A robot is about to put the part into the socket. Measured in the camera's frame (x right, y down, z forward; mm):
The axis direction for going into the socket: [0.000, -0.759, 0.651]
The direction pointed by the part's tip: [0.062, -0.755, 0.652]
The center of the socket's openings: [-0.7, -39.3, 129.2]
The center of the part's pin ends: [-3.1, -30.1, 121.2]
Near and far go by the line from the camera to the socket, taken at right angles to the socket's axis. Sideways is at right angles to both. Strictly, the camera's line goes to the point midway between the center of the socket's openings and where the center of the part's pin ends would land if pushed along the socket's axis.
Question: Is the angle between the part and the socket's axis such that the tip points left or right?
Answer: right
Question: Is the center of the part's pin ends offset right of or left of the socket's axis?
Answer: left
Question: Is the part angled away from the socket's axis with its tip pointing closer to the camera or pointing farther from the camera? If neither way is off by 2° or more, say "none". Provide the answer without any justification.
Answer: none
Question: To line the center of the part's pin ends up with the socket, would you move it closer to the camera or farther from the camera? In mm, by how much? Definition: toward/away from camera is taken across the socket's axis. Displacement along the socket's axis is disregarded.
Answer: 0 mm
